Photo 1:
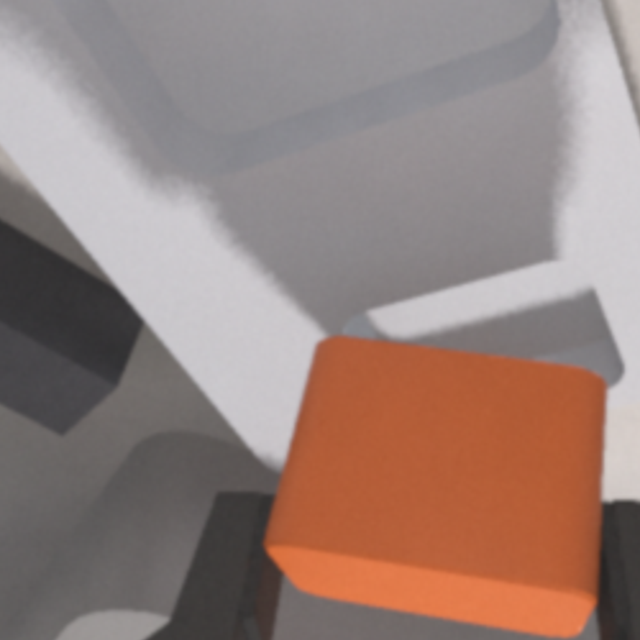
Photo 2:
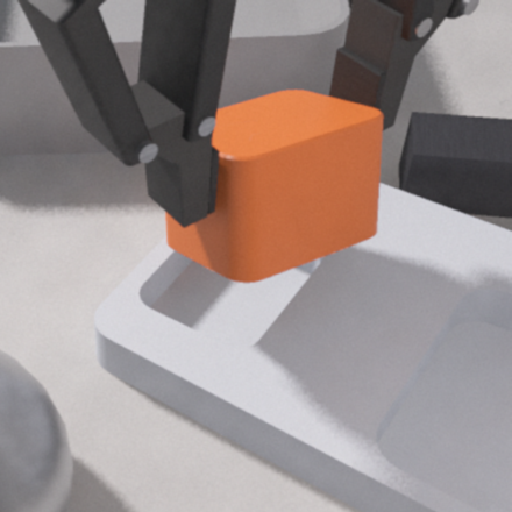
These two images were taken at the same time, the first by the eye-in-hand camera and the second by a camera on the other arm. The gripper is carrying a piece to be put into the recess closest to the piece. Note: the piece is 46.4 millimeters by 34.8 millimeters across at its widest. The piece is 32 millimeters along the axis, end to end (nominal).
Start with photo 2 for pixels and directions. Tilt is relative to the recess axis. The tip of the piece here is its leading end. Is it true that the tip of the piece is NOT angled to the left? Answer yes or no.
yes
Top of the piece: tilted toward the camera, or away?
Away
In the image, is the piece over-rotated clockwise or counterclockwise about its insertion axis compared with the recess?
clockwise
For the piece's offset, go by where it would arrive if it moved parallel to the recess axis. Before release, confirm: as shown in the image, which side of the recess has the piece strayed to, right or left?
Right
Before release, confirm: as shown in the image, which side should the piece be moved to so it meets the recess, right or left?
Left
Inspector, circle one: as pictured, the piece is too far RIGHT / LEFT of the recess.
Right
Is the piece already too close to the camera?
Yes
